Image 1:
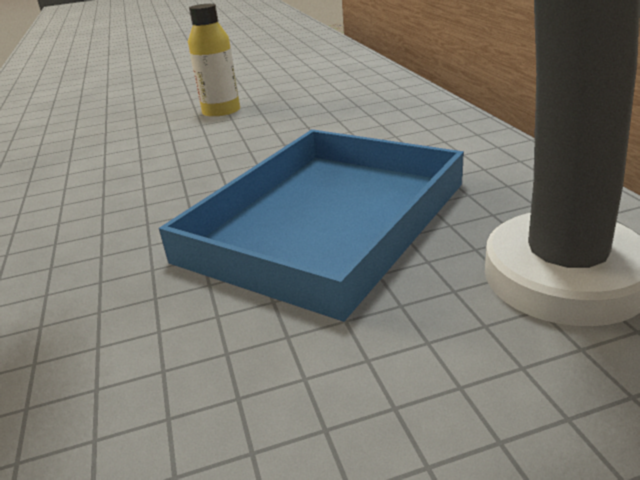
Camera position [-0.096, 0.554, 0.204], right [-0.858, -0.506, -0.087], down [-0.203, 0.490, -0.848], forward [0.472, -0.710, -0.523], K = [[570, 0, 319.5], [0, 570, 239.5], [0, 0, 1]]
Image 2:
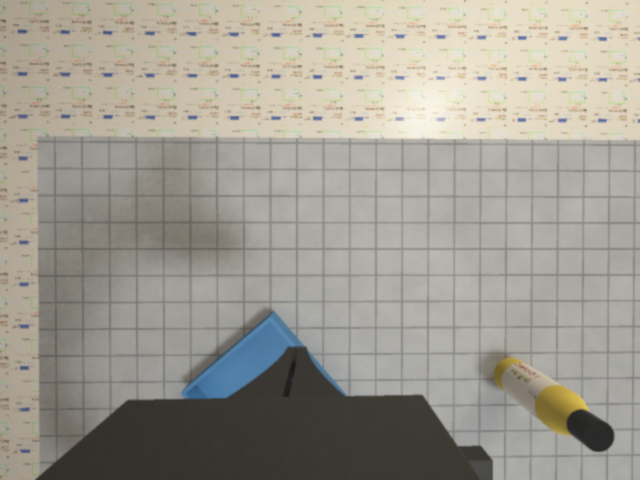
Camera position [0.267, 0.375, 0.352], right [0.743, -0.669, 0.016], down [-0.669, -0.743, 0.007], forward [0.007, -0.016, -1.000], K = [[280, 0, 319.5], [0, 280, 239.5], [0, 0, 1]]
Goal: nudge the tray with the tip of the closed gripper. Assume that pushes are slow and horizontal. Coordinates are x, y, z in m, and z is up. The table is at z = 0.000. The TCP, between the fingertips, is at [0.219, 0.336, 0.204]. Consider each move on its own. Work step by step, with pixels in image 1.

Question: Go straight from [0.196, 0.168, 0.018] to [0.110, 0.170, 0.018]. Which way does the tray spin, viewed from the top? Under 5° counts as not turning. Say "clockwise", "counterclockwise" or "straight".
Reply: Center of mass: [325, 211]
Path: [276, 138] to [360, 152]
Looking along the push, its line passes 0.082 m left of the center of mass.
Pushing on the left turns it clockwise.
Answer: clockwise

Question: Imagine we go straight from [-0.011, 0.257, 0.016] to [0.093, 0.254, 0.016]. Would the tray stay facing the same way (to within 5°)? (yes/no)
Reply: Center of mass: [325, 211]
Path: [471, 234] to [327, 202]
Looking along the push, its line passes 0.001 m left of the center of mass.
That leaves almost no lever to turn it.
Answer: yes

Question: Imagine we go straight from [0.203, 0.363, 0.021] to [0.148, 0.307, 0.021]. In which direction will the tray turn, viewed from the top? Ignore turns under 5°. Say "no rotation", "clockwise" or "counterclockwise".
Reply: Center of mass: [325, 211]
Path: [98, 241] to [219, 217]
Looking along the push, its line passes 0.001 m right of the center of mass.
The fingertip meets that side 47° from head-on, so it slides along it, and the force ends up right of the center of mass.
That turns it counterclockwise.
Answer: counterclockwise

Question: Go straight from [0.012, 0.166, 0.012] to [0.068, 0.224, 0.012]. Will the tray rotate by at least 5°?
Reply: Center of mass: [325, 211]
Path: [480, 174] to [379, 195]
The line of the push goes through the center of mass.
The fingertip meets that side 47° from head-on, so it slides along it, and the force ends up right of the center of mass.
That turns it counterclockwise.
Answer: Yes.

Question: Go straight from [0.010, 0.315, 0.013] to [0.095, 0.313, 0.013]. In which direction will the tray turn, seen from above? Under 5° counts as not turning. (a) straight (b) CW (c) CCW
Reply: Center of mass: [325, 211]
Path: [402, 280] to [279, 247]
Looking along the push, its line passes 0.059 m left of the center of mass.
Pushing on the left turns it clockwise.
Answer: b
